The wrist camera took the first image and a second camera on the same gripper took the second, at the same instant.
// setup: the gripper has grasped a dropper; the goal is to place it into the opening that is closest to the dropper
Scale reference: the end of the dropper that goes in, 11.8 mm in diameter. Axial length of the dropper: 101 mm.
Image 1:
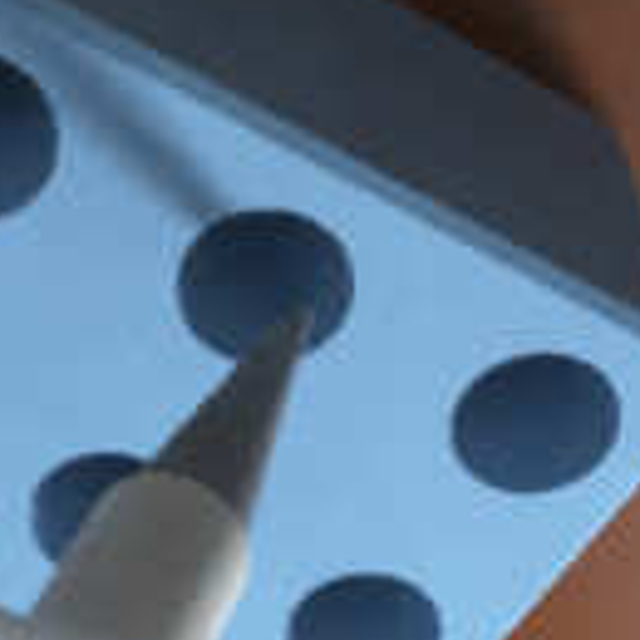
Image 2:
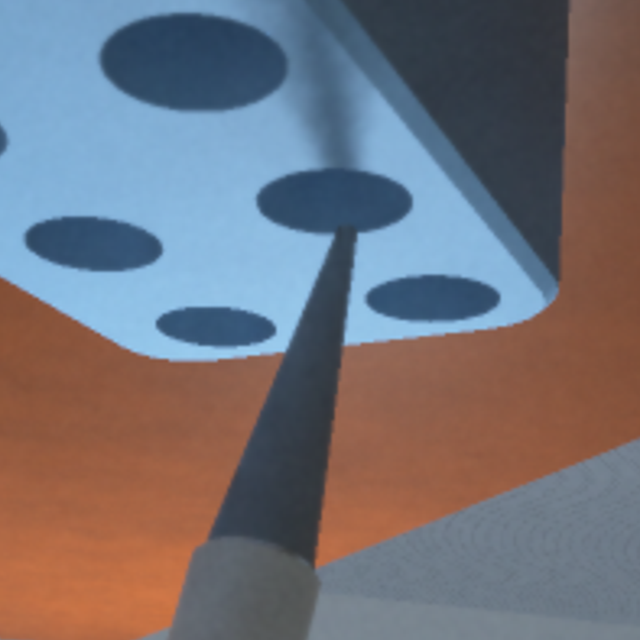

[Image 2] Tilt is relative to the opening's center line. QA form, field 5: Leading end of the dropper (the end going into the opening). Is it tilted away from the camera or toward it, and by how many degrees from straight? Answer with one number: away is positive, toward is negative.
14°
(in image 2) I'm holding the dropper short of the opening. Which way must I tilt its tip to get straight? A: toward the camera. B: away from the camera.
A
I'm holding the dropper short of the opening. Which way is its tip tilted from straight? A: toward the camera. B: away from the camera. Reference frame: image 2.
B
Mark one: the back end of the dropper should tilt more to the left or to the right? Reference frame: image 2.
right
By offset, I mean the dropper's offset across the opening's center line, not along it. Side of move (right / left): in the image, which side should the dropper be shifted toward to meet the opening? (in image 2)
Left
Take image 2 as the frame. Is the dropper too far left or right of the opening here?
right
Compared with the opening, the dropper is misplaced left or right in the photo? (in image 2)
Right
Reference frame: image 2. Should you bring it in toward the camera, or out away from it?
In toward the camera
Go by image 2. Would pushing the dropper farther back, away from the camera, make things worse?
Yes
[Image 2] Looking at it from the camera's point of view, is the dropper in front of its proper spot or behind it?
behind
